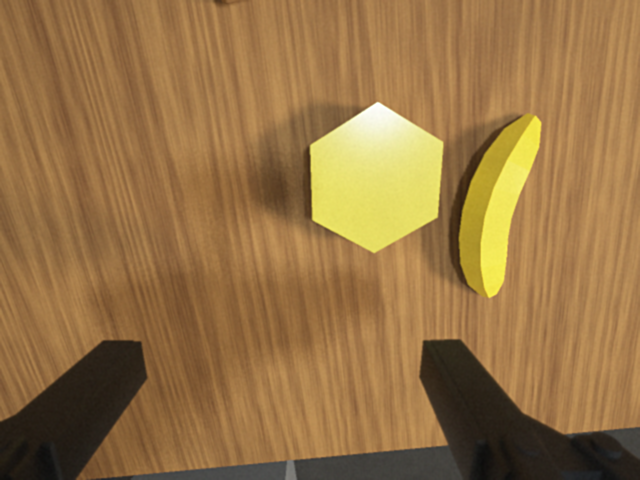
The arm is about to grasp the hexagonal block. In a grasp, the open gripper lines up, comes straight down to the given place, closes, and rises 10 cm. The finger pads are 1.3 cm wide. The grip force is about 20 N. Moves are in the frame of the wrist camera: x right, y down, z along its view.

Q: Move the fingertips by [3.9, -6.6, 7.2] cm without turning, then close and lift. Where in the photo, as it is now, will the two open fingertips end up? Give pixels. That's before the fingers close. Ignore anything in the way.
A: [293, 181] and [455, 181]

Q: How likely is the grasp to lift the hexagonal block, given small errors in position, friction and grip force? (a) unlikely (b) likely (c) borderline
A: b

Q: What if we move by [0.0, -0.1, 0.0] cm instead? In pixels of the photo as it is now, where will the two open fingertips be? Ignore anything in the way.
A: [145, 354] and [420, 353]

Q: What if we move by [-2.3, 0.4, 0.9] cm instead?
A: [86, 362] and [341, 362]

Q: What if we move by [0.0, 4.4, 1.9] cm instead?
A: [173, 462] and [404, 461]

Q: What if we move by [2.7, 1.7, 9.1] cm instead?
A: [274, 332] and [420, 332]

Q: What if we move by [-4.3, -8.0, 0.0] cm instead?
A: [1, 91] and [277, 93]

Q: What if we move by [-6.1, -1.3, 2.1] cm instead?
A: [6, 304] and [237, 304]

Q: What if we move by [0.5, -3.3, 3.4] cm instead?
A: [200, 248] and [407, 248]

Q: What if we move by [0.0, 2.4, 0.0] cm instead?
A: [145, 438] and [420, 436]
